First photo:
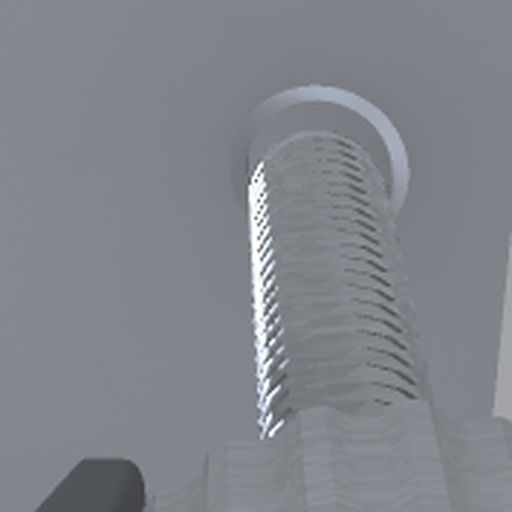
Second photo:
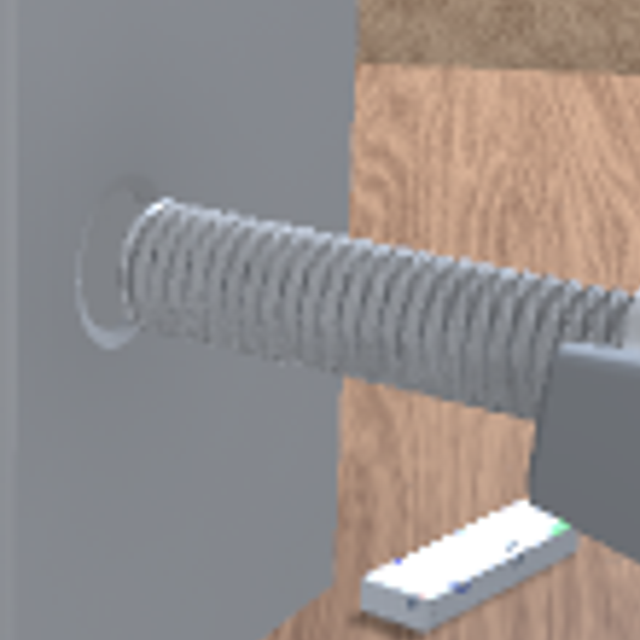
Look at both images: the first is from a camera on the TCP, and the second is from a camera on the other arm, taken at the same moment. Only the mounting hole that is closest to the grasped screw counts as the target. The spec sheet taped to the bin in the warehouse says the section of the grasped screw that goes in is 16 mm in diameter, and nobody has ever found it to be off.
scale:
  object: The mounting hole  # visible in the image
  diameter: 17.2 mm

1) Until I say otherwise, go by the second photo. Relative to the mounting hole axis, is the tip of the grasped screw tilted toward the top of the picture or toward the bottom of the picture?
Up
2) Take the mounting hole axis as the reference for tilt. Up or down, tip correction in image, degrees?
Down 2°
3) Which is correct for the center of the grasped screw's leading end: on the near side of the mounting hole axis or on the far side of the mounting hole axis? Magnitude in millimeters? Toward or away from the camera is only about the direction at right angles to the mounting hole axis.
Far side, 0.1 mm
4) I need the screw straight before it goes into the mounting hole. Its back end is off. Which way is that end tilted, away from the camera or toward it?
Toward the camera.
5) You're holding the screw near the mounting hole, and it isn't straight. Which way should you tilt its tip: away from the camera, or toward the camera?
toward
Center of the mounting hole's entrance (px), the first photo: (319, 174)
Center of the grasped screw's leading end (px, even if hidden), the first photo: (316, 192)
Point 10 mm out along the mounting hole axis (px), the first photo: (315, 215)
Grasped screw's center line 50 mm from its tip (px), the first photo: (353, 462)
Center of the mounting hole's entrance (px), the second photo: (123, 261)
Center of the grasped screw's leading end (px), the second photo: (153, 264)
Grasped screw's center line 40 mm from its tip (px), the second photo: (449, 328)
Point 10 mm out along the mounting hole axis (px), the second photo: (196, 273)
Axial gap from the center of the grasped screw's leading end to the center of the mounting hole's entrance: 4.1 mm
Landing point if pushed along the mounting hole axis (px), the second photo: (123, 259)
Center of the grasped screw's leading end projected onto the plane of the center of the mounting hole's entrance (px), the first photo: (318, 175)
